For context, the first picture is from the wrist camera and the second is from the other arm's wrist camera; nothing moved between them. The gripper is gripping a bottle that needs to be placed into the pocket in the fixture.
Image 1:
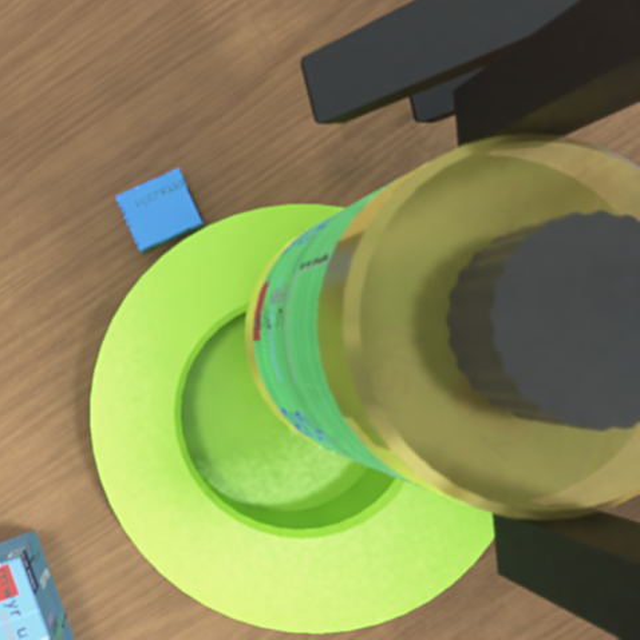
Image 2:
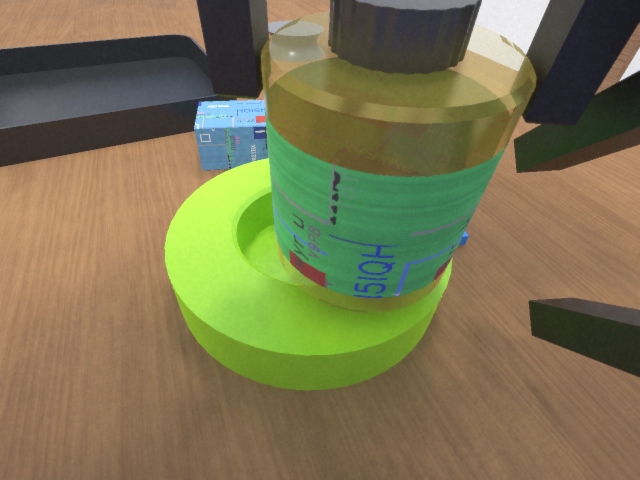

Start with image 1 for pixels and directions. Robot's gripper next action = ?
Swing the bottle's rear end 4° towards the camera, pivoting on its leading end. Move the bottle 24.2 mm down in the image and 13.0 mm towards the camera. Then push it straight in.
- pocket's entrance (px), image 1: (297, 414)
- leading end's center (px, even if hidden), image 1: (362, 335)
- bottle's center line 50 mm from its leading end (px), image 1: (468, 328)
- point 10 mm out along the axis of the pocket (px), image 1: (306, 418)
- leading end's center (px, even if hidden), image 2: (360, 241)
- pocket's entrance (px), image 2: (311, 224)
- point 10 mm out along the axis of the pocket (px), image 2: (311, 206)
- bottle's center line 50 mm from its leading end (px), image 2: (380, 126)
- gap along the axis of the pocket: 9.2 mm
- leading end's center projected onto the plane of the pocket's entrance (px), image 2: (357, 257)
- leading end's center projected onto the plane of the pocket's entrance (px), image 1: (351, 336)
